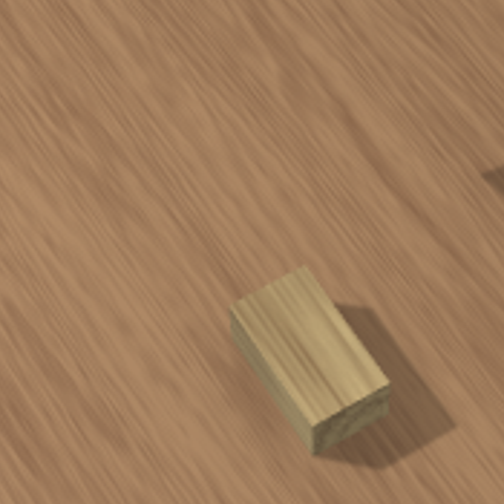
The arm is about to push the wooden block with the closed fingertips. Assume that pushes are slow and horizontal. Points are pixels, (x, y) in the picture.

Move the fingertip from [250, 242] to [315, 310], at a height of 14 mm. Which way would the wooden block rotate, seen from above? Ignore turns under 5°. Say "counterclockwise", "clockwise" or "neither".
clockwise
